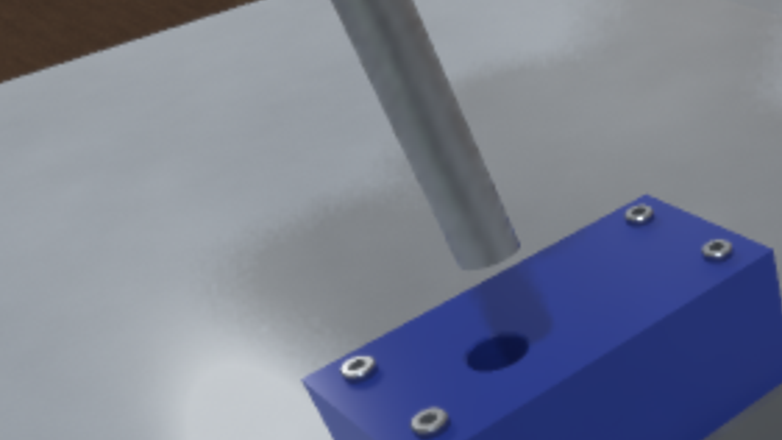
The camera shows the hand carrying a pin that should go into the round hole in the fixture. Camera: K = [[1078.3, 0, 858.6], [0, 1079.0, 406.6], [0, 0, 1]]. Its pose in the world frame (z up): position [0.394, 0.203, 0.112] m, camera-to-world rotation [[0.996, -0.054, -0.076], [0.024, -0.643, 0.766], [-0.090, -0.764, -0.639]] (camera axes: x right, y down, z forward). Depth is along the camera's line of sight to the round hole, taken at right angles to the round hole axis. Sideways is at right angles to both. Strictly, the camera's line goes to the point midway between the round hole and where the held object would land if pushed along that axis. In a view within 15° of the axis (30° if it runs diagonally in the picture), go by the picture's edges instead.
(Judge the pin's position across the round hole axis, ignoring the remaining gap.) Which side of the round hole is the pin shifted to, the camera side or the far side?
The camera side, 3.1 mm.

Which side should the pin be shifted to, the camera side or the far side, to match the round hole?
The far side, 3.1 mm.

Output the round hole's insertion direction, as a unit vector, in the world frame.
[0.00, 0.00, -1.00]

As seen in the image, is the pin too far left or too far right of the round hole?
Too far right

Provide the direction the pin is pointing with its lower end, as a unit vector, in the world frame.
[0.14, -0.10, -0.99]

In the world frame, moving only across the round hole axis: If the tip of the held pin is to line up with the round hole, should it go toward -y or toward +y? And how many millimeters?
+y, 1.4 mm

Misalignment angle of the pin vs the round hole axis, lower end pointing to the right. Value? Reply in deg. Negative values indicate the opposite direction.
4

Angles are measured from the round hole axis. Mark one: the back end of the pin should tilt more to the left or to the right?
right

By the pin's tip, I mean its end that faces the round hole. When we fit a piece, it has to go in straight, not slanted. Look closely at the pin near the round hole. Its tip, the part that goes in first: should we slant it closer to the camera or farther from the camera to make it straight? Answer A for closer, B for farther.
B
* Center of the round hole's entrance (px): [497, 351]
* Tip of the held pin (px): [489, 255]
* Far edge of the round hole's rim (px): [491, 335]
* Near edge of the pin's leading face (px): [493, 265]
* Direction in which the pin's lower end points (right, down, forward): [0.22, 0.81, 0.54]
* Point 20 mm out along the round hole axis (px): [444, 213]

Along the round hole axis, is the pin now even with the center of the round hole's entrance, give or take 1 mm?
No
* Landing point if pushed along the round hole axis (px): [525, 355]
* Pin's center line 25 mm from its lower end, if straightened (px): [414, 47]
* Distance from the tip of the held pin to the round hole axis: 4.4 mm
